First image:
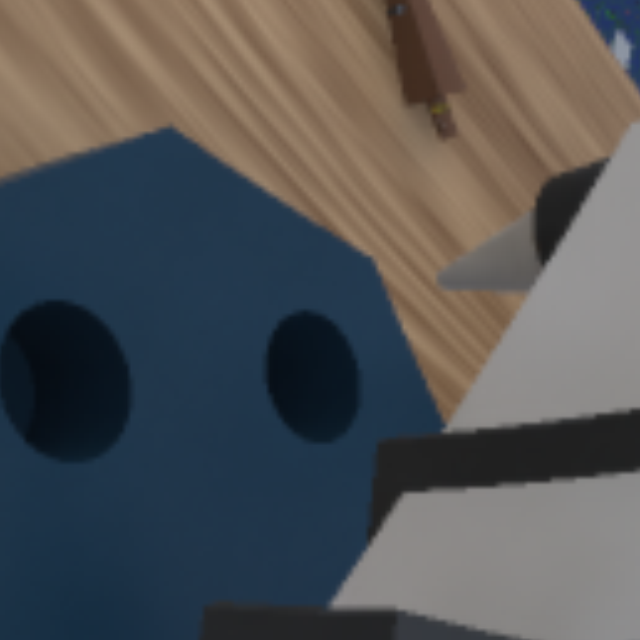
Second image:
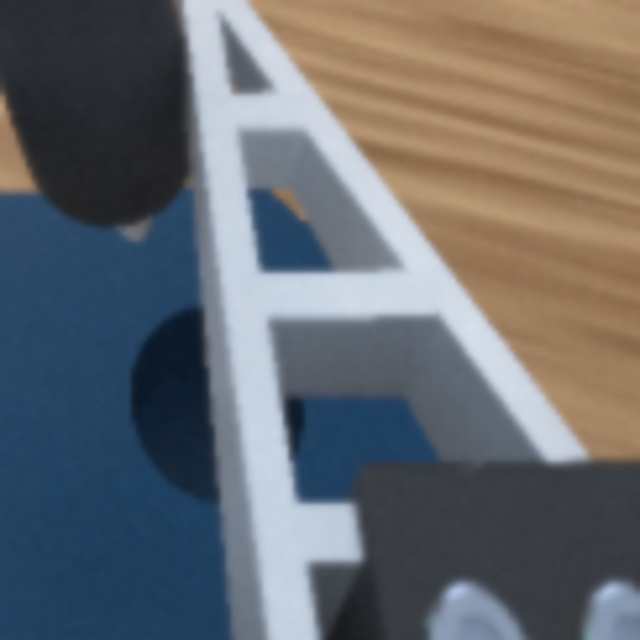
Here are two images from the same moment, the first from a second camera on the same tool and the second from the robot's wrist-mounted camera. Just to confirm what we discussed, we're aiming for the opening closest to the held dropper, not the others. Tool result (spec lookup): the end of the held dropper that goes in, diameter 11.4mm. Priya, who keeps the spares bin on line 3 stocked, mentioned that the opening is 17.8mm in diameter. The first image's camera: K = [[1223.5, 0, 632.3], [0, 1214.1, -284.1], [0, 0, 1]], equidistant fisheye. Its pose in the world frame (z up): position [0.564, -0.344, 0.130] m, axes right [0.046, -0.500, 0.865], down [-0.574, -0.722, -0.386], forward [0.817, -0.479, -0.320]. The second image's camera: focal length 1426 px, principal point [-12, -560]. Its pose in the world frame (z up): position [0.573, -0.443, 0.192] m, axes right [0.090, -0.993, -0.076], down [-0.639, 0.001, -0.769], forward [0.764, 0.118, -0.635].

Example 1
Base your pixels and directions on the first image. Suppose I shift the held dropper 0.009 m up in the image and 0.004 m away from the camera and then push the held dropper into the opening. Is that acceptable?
Not yet. That move goes the wrong way. Swing the held dropper's back end 3 degrees down in the image and 5 degrees away from the camera, pivoting on its tip. Shift the held dropper 0.009 m down in the image and 0.004 m away from the camera. Then guide it straight in.
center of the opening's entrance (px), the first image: [314, 377]
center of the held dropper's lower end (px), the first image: [443, 280]
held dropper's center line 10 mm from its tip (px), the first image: [509, 261]
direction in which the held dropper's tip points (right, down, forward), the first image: [-0.81, 0.45, 0.37]
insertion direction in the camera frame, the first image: [-0.87, 0.39, 0.32]
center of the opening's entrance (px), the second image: [216, 399]
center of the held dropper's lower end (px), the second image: [135, 228]
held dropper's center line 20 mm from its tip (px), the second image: [109, 133]
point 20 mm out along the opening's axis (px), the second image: [221, 327]
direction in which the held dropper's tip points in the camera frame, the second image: [0.18, 0.76, 0.63]
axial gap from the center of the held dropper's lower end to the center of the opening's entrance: 0.026 m
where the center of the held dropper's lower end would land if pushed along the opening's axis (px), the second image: [137, 328]
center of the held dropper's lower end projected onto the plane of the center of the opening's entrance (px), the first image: [281, 308]
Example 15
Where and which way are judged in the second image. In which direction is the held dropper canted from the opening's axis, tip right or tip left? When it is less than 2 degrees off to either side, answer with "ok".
right
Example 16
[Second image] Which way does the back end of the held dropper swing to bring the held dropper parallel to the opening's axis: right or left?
right
